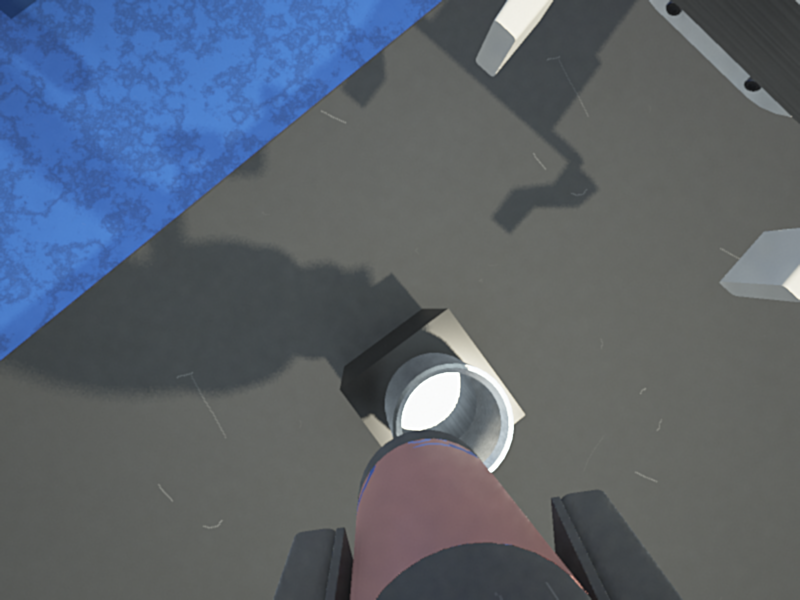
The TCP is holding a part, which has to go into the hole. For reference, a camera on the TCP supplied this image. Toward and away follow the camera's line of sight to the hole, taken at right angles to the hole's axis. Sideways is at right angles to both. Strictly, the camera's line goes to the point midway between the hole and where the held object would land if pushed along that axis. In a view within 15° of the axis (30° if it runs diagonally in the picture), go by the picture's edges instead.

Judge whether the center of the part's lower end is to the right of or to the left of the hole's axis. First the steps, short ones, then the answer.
Leading end at (424, 493), hole at (453, 425)
Gap along the axis ≈ 32.1 mm
Pushed straight in, it lands at (408, 451)
Its miss has a component of 52.2 px to the left
Scale that way ≈ 3.09 px/mm
Offset = 52.2 / 3.09 = 16.9 mm
Final answer: Left

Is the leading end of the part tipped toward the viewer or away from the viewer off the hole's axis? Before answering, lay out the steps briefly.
Leading end at (424, 493)
30 mm back along its center line: (444, 559)
If it were straight, that would be at (450, 564)
The difference has a component of 6.9 px toward the viewer
At about 5.44 px/mm, that's 6.9 / 5.44 = 1.3 mm
Its rear end leans asin(1.3 / 30) = 2° that way, so its leading end points away from the viewer
Final answer: Away

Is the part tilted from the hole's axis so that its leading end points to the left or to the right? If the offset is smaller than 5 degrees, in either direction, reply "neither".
neither
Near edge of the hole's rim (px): (427, 381)
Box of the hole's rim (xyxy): [402, 373, 503, 477]
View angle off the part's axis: 22 degrees
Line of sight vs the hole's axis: 20 degrees
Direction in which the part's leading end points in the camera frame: [-0.07, 0.05, 1.00]
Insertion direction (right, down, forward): [-0.10, 0.02, 0.99]
